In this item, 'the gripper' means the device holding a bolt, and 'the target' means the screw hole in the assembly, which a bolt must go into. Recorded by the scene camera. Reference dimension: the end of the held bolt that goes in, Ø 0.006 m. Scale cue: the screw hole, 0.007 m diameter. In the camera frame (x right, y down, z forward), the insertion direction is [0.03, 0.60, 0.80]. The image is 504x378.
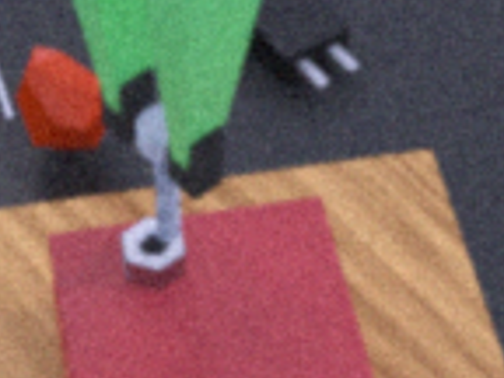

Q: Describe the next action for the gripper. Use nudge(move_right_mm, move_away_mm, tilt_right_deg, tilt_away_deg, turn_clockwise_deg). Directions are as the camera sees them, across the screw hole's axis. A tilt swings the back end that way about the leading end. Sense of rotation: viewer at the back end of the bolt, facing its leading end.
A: nudge(-3.9, 3.9, 0, 0, 0)
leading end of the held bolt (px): (168, 233)
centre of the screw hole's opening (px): (153, 242)
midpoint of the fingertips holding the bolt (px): (161, 152)
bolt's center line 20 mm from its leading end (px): (167, 181)
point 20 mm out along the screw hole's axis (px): (151, 191)
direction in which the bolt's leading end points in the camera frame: [0.03, 0.60, 0.80]
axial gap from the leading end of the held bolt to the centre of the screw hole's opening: 8 mm
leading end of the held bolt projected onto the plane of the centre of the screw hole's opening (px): (168, 253)
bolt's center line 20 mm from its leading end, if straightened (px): (167, 181)
